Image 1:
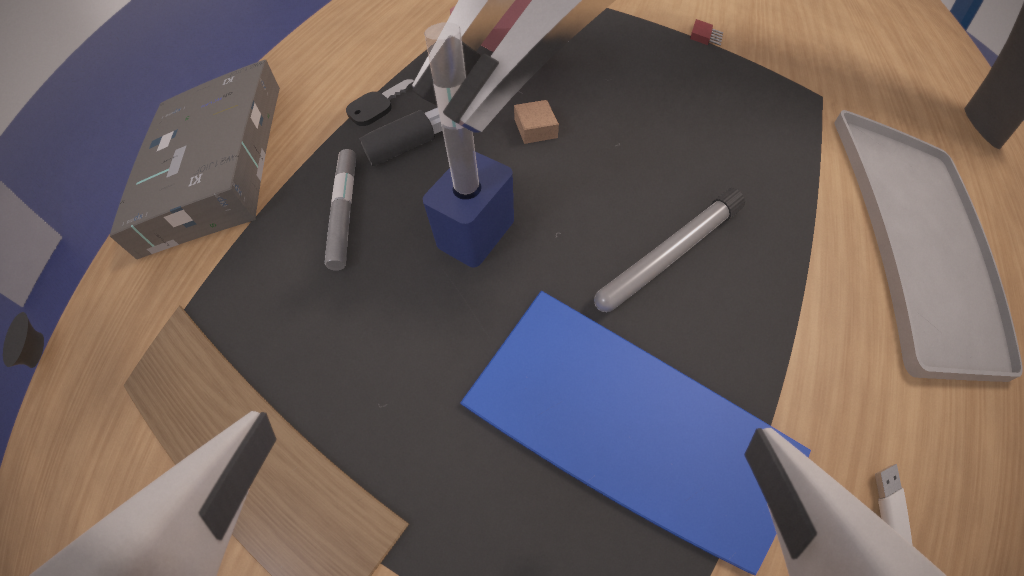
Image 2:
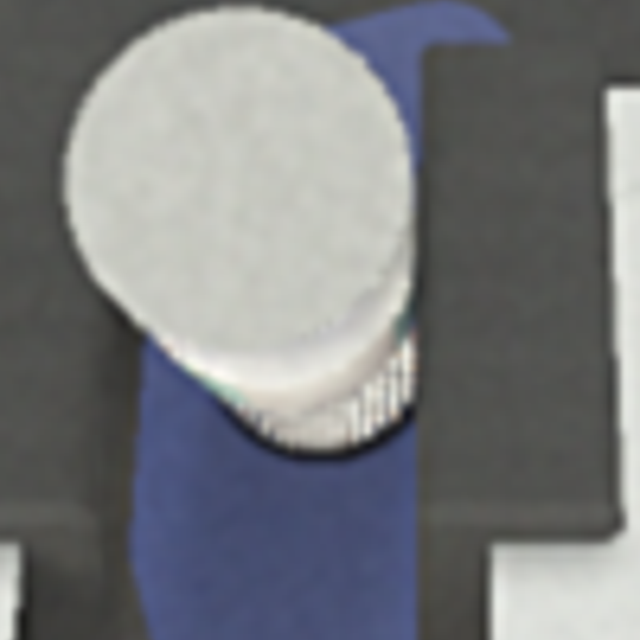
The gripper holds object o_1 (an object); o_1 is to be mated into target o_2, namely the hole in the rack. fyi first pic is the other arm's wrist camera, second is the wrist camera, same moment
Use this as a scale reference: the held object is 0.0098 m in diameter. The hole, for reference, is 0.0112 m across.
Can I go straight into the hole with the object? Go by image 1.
Yes. It's lined up and straight, so guide it straight in.
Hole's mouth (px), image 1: (466, 188)
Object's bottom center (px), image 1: (466, 185)
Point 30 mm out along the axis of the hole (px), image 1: (457, 131)
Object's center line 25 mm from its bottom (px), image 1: (458, 138)
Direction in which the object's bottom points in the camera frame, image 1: [0.02, 0.45, 0.89]
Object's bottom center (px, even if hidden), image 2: (319, 343)
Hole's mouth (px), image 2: (321, 346)
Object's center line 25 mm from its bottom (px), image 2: (298, 299)
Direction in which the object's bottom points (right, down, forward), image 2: [0.00, 0.09, 1.00]
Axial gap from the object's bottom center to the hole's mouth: 1.8 mm
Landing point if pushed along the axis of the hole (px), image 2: (320, 346)
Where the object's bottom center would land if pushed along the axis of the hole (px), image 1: (467, 188)
